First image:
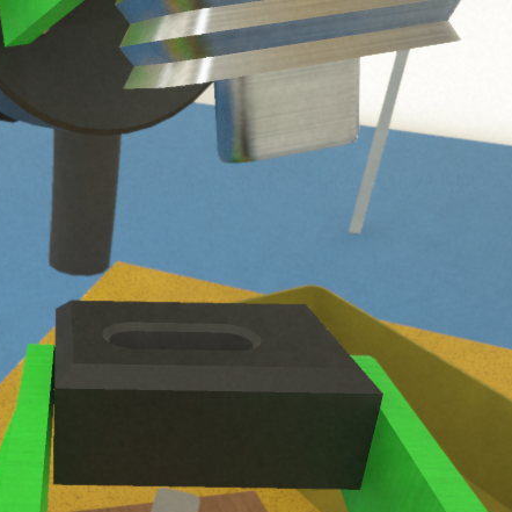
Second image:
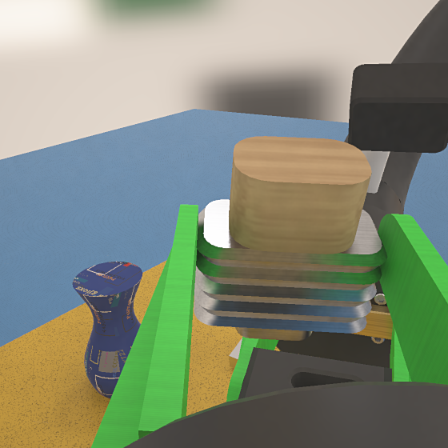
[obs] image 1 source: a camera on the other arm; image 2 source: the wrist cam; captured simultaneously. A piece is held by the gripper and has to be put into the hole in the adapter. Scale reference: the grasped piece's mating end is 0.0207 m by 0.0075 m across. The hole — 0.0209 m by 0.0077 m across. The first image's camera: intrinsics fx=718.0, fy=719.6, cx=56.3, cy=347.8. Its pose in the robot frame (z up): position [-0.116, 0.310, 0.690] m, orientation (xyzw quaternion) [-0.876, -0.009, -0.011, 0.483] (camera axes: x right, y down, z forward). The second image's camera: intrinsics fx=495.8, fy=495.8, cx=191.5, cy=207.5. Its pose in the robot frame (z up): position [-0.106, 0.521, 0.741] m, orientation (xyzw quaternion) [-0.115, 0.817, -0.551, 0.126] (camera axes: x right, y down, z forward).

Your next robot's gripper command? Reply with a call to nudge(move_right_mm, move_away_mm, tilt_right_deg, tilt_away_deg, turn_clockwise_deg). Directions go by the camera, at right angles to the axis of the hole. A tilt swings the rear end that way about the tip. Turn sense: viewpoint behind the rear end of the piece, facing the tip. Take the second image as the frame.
nudge(14.8, 5.4, -8, 4, 15)
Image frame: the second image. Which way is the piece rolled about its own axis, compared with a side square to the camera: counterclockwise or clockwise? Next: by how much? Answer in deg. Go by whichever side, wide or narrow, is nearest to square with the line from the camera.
Counterclockwise, 12°
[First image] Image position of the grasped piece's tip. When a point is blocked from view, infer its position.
(288, 150)
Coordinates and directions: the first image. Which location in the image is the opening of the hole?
(181, 335)
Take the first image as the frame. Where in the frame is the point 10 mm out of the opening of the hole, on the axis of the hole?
(187, 270)
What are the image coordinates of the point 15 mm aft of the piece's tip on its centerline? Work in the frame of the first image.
(286, 34)
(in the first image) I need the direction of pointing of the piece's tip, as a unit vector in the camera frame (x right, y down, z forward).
[0.14, 0.92, 0.36]
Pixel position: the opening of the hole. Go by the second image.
(326, 383)
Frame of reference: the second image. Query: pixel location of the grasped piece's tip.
(272, 329)
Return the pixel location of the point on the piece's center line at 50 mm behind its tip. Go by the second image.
(299, 166)
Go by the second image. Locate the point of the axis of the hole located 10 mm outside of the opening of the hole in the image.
(327, 358)
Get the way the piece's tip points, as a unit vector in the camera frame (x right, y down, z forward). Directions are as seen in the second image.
[-0.02, 0.83, 0.56]
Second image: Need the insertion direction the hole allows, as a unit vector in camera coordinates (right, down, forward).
[0.11, 0.87, 0.48]
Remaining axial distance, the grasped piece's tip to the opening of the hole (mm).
25 mm
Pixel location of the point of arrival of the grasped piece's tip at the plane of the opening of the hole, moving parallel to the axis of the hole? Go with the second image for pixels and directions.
(275, 394)
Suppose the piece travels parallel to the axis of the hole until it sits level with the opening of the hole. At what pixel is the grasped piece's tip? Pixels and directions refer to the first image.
(263, 318)
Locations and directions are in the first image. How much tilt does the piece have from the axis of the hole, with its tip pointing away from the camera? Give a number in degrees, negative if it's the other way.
-1
